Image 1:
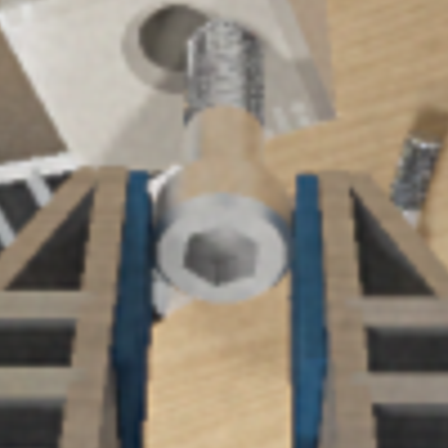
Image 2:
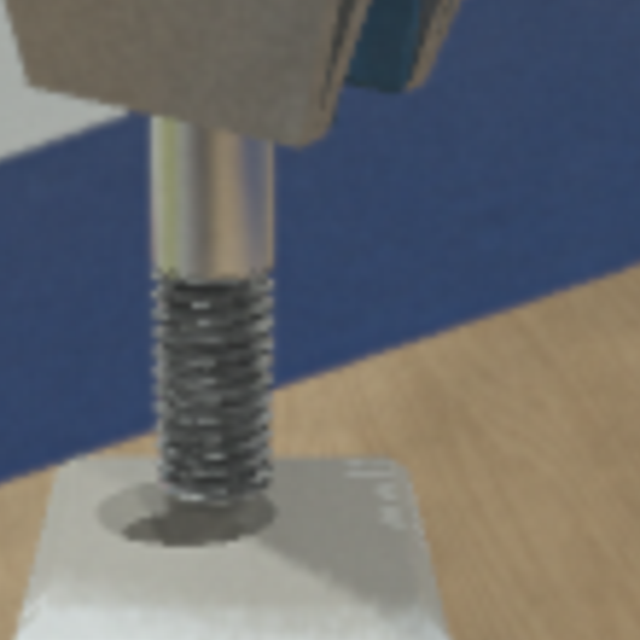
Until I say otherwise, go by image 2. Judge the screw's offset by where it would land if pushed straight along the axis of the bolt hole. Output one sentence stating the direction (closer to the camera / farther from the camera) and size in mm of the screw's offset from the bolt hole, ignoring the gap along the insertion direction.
The screw is 4.5 mm farther from the camera.
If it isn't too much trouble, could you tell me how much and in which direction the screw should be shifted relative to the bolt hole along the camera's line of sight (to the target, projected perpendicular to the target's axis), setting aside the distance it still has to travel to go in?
4.5 mm toward the camera
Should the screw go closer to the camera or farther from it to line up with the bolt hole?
Closer
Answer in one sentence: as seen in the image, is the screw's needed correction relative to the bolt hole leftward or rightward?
Its needed correction is leftward.
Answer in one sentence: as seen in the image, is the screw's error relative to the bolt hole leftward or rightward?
Its error is rightward.
